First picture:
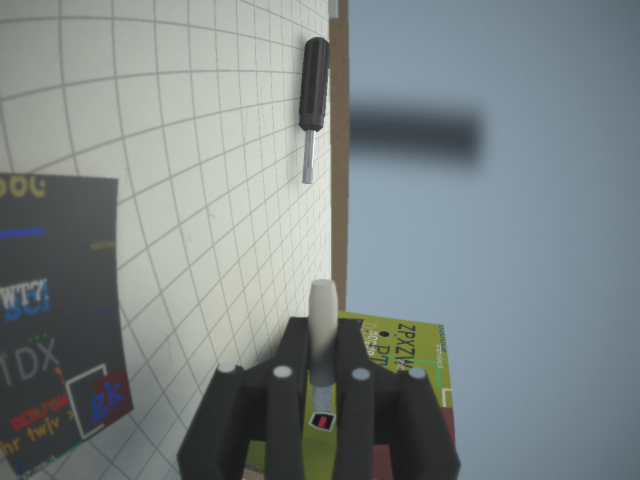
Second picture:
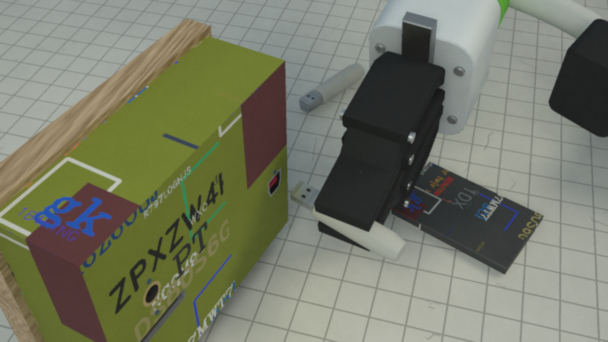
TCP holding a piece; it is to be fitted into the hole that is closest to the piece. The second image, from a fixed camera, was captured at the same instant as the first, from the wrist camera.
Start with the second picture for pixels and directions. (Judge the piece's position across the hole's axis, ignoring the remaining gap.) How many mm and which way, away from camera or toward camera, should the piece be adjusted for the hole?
0.9 mm toward the camera.
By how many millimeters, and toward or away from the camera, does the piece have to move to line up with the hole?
0.9 mm toward the camera.
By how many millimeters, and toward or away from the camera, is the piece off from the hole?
0.9 mm away from the camera.
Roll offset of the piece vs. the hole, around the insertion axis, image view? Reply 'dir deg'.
ccw 14
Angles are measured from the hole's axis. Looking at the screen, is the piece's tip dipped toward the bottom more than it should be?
No
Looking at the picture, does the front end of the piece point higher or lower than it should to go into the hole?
higher
